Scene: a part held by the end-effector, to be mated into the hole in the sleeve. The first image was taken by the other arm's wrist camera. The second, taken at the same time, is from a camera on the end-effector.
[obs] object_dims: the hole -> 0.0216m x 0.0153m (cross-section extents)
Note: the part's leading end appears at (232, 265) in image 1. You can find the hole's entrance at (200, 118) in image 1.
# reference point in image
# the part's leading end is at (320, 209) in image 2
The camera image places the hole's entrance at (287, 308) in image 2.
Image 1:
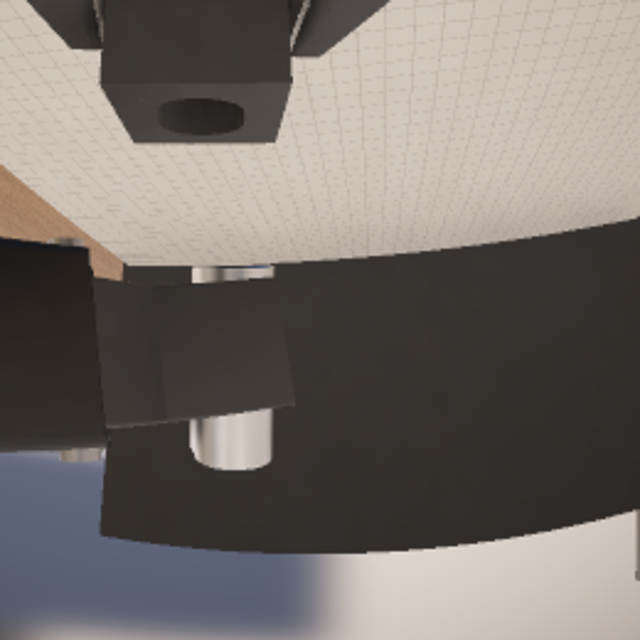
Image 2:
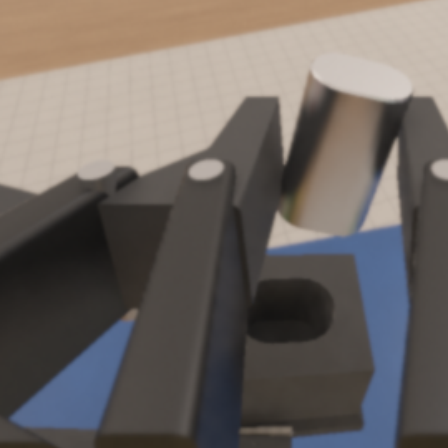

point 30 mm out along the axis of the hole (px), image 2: (307, 213)
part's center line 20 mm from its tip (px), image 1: (231, 379)
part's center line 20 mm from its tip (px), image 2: (344, 135)
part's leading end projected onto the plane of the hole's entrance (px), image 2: (303, 286)

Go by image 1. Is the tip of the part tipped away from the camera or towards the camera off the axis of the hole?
towards

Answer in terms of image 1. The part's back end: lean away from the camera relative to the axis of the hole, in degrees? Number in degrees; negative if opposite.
3.8
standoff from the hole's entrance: 25 mm
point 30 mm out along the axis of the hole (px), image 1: (198, 293)

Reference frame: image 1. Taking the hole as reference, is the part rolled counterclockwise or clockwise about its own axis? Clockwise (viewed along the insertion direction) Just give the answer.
clockwise

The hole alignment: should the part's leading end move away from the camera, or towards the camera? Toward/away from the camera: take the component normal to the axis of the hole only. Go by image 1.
towards

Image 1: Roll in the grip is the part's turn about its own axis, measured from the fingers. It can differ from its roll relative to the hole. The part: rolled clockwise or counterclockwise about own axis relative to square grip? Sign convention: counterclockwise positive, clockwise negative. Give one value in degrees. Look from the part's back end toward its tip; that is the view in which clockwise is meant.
-0.5
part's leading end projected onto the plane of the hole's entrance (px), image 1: (231, 124)

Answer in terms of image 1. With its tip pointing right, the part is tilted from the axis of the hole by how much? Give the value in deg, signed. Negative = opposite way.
0.0
